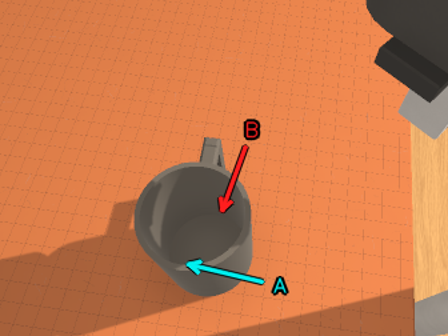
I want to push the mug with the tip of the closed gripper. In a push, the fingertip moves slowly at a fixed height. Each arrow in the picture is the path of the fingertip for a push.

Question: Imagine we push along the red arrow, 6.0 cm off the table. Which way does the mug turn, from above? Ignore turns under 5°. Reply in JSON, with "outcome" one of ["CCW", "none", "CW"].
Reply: {"outcome": "CW"}
